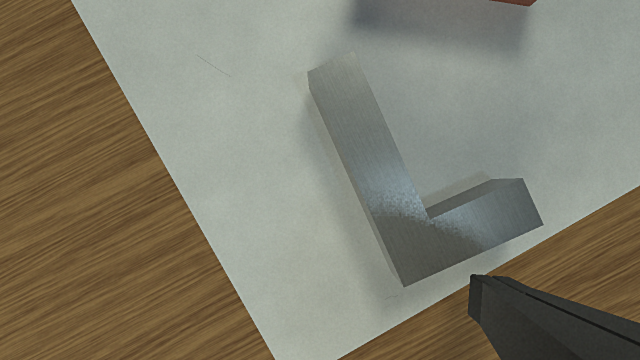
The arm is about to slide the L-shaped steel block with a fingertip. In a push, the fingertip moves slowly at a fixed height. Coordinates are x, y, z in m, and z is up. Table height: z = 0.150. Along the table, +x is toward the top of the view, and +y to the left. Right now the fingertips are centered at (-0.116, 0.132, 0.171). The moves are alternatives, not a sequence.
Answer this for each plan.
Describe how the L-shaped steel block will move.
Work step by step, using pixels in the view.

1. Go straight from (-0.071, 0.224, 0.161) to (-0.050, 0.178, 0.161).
Center of mass: (403, 184)
Path: (301, 202) to (391, 162)
Looking along the push, its line passes 0.013 m left of the center of mass.
Pushing on the left turns it clockwise.
Answer: It slides, and turns clockwise by about 25° (seen from above).

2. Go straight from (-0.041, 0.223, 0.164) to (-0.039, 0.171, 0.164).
Center of mass: (403, 184)
Path: (301, 143) to (405, 139)
Looking along the push, its line passes 0.023 m left of the center of mass.
Pushing on the left turns it clockwise.
Answer: It slides, and turns clockwise by about 35° (seen from above).

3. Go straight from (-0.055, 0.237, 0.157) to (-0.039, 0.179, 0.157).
Center of mass: (403, 184)
Path: (275, 172) to (387, 141)
Looking along the push, its line passes 0.024 m left of the center of mass.
Pushing on the left turns it clockwise.
Answer: It slides, and turns clockwise by about 30° (seen from above).
